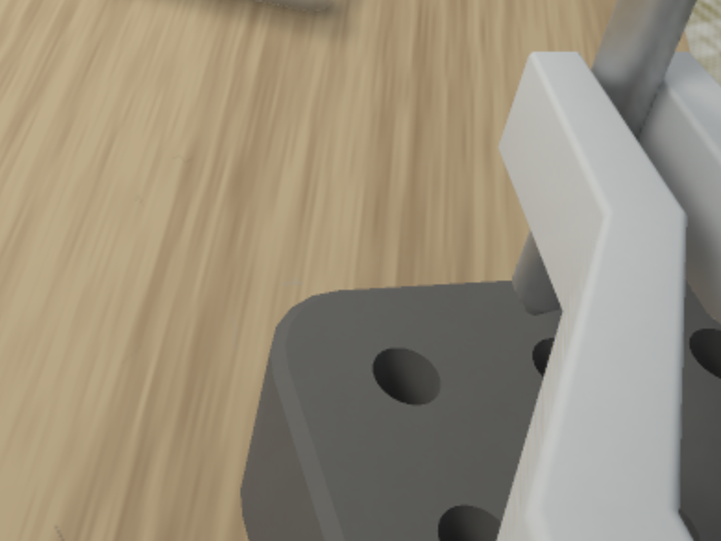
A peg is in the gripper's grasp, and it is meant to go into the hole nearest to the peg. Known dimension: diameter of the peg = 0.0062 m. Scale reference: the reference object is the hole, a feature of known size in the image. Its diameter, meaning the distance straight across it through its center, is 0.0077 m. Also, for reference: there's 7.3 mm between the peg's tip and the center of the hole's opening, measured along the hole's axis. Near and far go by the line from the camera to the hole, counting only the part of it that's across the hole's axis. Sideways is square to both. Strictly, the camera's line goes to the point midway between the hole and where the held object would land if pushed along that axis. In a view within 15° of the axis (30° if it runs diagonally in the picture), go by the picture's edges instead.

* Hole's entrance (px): (567, 365)
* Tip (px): (532, 309)
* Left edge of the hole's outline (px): (533, 348)
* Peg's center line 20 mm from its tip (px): (580, 187)
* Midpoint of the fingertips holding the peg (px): (591, 102)
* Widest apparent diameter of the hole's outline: 76 px
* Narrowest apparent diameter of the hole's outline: 48 px
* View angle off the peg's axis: 44 degrees
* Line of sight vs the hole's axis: 43 degrees
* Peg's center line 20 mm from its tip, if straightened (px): (580, 187)
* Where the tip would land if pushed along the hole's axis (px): (516, 348)
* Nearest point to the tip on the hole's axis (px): (584, 325)
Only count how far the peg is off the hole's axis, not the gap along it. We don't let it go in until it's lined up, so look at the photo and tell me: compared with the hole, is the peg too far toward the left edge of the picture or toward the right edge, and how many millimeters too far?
Toward the left edge, 5 mm
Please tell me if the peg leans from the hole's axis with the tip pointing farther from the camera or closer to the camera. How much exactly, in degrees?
0 degrees
